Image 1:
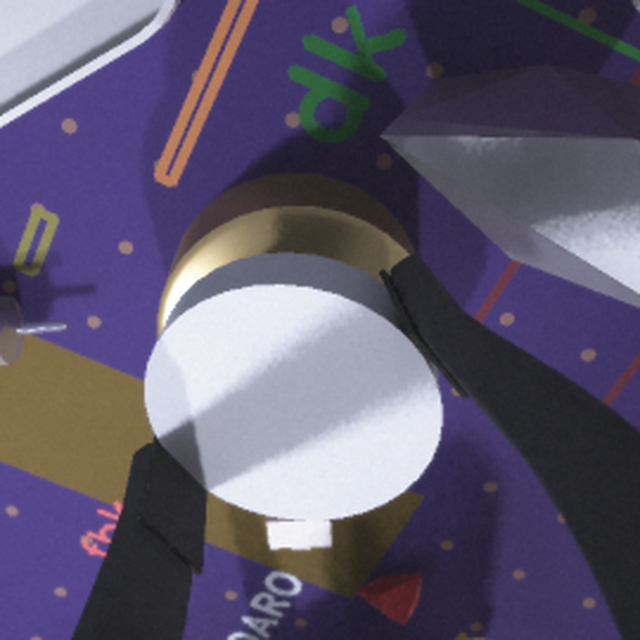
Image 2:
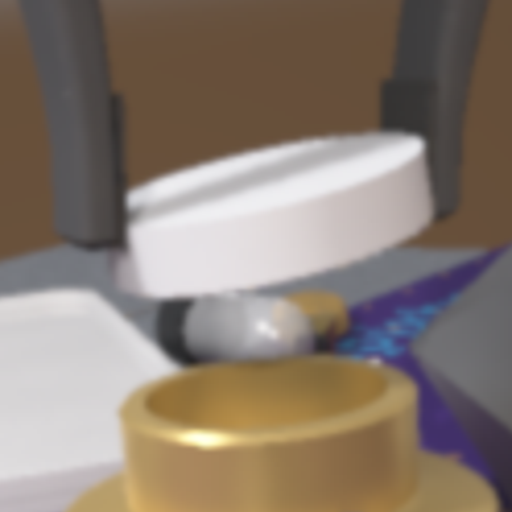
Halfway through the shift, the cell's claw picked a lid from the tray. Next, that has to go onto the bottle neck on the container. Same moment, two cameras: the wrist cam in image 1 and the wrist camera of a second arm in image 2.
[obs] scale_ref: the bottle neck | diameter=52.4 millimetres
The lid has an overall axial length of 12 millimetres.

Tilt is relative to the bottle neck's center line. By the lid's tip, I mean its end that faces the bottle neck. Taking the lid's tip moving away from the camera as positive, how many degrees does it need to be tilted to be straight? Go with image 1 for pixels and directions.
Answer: 4.5°
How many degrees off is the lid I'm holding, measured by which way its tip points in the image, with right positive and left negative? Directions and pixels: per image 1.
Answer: 6.5°
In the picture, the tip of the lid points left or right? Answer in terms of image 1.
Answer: right
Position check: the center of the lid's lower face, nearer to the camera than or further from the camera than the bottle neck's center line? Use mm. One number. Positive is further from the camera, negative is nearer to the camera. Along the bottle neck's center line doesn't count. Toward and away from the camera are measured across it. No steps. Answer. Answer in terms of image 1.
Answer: -18.4
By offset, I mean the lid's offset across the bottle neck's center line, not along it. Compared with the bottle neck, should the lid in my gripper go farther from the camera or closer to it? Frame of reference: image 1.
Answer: It should go farther from the camera.
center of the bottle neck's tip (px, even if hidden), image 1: (297, 382)
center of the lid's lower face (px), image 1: (293, 372)
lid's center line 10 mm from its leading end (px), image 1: (289, 404)
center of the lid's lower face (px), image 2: (268, 245)
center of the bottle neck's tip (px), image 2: (264, 391)
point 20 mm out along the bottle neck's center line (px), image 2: (257, 279)
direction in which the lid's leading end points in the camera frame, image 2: [0.24, 0.89, 0.39]
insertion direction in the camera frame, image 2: [0.11, 0.93, 0.35]
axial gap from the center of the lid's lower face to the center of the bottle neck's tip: 22.6 mm
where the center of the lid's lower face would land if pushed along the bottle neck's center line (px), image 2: (276, 364)
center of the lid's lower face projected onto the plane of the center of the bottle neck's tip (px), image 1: (292, 318)
